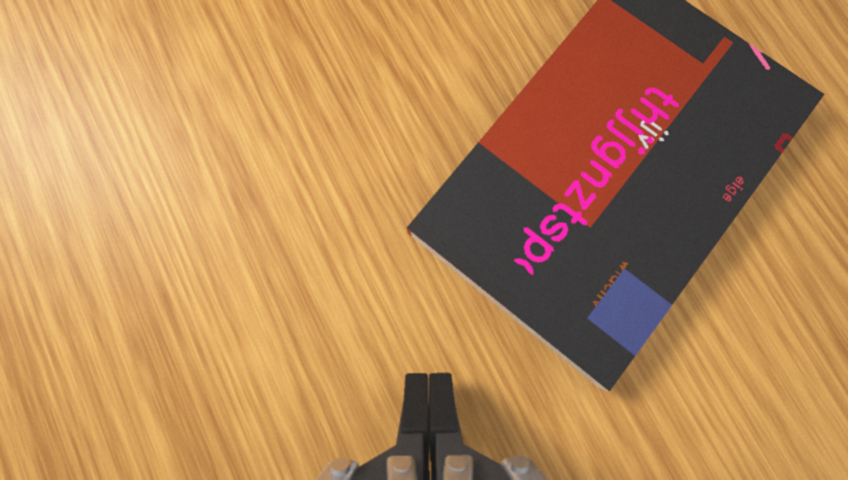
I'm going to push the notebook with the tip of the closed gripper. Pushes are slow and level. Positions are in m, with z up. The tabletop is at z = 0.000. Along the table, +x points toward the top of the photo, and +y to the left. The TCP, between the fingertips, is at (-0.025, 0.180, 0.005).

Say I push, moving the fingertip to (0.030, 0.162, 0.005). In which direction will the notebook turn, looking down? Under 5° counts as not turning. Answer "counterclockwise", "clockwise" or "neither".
clockwise

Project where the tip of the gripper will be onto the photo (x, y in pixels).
(477, 241)

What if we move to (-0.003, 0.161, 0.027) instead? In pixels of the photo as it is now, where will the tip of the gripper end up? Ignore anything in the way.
(492, 337)

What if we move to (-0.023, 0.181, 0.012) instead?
(425, 398)

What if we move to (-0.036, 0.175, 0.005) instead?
(443, 435)
